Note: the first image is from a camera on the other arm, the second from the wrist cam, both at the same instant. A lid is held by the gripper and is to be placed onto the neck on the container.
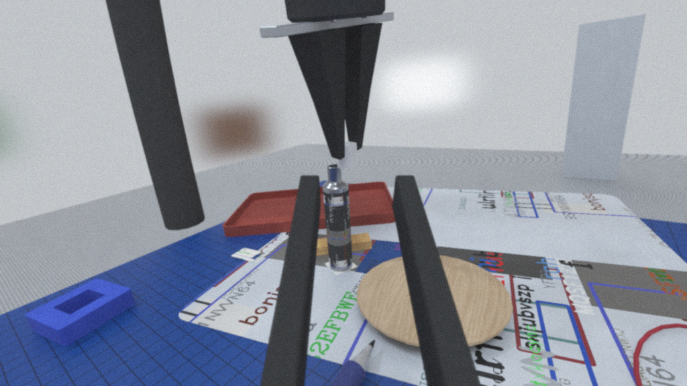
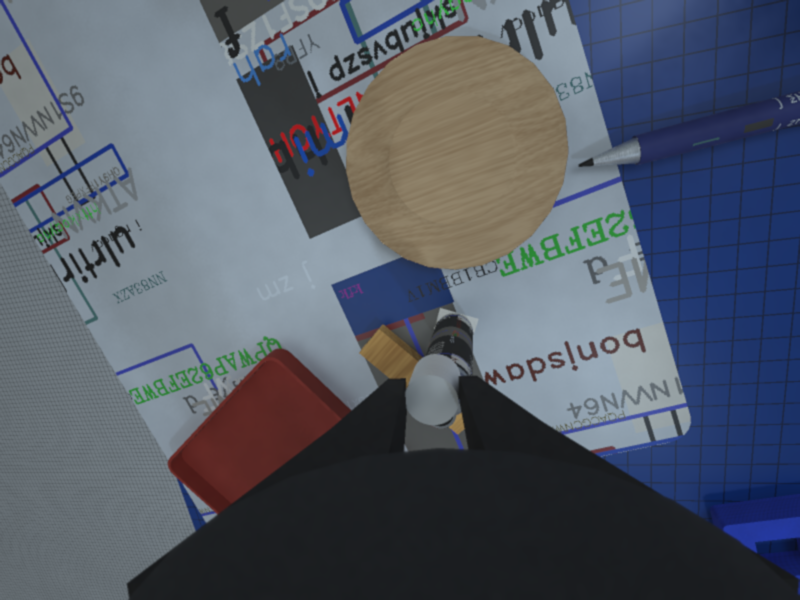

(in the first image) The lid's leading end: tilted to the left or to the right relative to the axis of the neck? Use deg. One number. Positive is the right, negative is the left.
0
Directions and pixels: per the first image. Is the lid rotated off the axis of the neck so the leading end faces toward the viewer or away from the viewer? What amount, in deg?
0°
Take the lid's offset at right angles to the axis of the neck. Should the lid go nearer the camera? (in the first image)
No
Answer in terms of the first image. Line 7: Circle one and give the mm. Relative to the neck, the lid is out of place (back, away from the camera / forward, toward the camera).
Forward, toward the camera, 11.3 mm
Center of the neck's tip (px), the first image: (334, 165)
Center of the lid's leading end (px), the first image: (347, 166)
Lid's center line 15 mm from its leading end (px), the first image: (346, 150)
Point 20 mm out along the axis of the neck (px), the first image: (332, 144)
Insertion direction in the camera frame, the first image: [0.06, 0.93, 0.37]
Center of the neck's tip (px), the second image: (439, 414)
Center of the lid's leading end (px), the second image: (436, 376)
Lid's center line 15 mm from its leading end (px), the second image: (432, 393)
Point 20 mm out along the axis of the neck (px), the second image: (434, 442)
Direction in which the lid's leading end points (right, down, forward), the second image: [0.18, -0.21, 0.96]
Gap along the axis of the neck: 2.1 mm
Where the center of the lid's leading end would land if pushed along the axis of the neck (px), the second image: (437, 374)
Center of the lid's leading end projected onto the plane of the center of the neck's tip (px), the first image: (347, 168)
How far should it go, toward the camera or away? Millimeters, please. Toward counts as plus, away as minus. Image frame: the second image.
-16.3 mm
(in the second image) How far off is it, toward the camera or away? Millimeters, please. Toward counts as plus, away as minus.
+16.3 mm
